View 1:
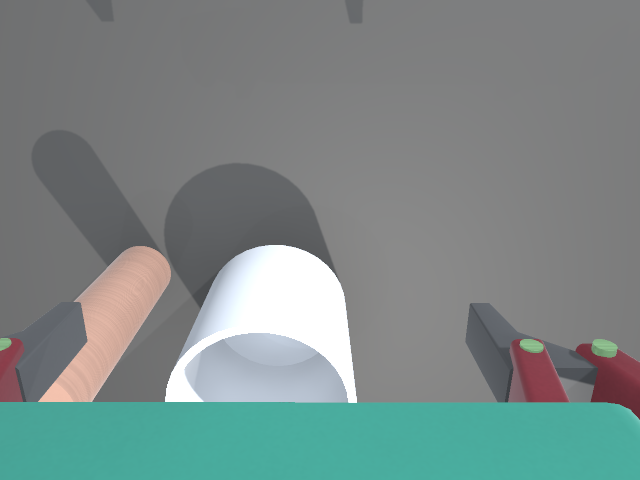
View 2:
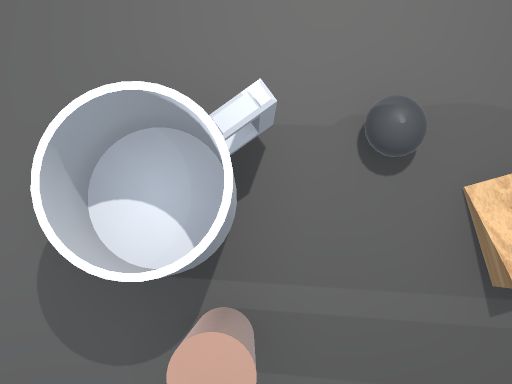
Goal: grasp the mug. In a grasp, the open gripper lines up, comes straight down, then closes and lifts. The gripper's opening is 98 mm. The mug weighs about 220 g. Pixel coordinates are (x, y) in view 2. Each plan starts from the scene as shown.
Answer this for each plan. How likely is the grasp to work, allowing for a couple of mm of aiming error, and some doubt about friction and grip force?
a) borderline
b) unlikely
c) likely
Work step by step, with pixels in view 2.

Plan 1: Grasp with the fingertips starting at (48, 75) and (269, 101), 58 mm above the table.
Way in: a finger hits the mug at (269, 97).
Answer: b

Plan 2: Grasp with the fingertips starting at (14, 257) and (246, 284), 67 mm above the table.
Way in: clear.
The fingers overlap it by 21 mm from their tips.
They meet a corner or a slope.
That's too steep for friction to hold.
Answer: b
